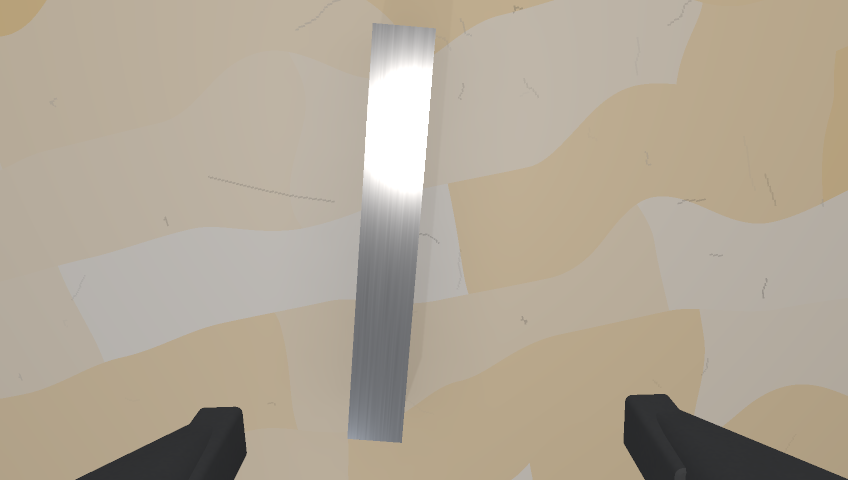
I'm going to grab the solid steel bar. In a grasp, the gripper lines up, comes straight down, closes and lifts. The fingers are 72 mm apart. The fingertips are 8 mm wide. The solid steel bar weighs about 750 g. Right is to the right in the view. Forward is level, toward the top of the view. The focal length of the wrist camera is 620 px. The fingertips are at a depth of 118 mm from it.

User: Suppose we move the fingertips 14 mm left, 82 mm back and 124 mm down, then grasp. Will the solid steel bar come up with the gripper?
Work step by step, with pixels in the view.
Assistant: Open fingertips: (308, 456) and (482, 451)
Their height above the table: 17 mm
Way in: clear.
Between the pads: nothing. They close 8 mm to the side of it.
Answer: No

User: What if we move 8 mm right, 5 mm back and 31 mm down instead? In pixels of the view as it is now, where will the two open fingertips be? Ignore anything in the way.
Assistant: (316, 384) and (615, 375)

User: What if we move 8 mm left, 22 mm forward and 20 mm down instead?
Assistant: (226, 289) and (562, 279)

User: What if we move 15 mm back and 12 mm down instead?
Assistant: (265, 464) and (600, 455)

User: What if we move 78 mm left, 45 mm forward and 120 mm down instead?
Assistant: (117, 147) and (314, 141)

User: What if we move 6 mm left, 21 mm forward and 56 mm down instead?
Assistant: (274, 252) and (540, 244)
